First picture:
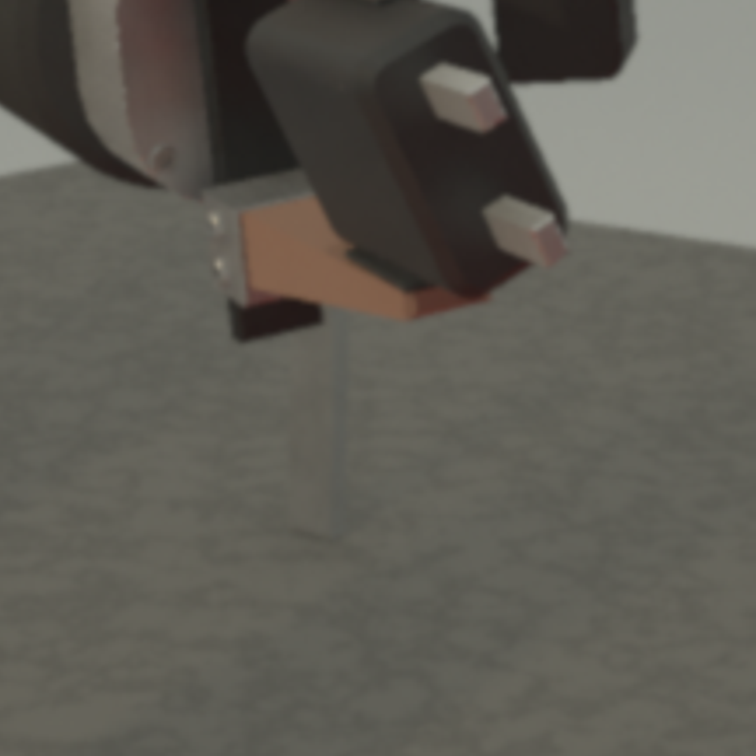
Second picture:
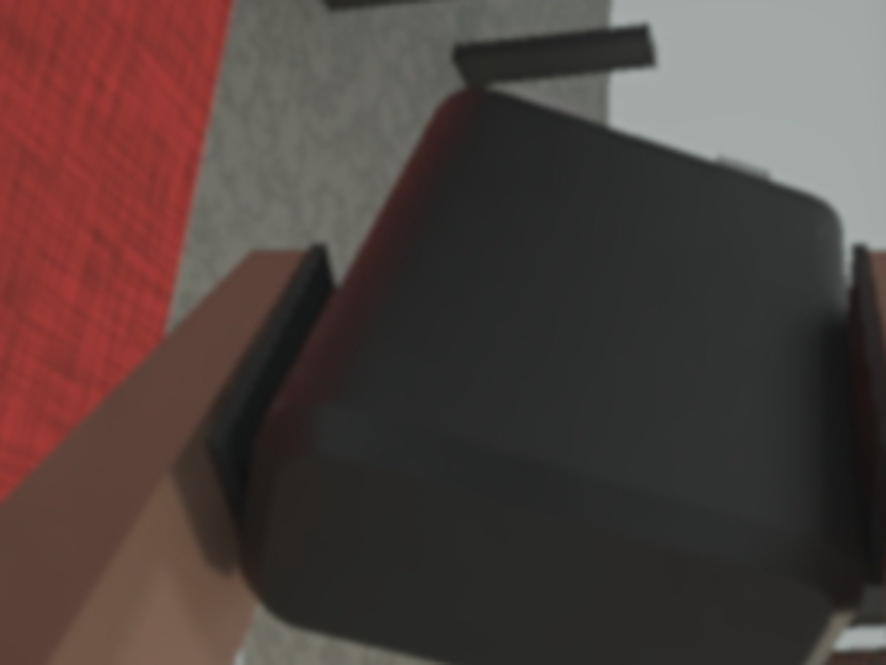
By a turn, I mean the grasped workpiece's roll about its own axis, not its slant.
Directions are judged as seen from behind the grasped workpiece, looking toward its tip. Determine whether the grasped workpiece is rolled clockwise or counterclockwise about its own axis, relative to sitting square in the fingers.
clockwise

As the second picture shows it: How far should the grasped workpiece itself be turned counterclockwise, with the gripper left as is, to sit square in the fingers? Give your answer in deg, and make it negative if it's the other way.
+19
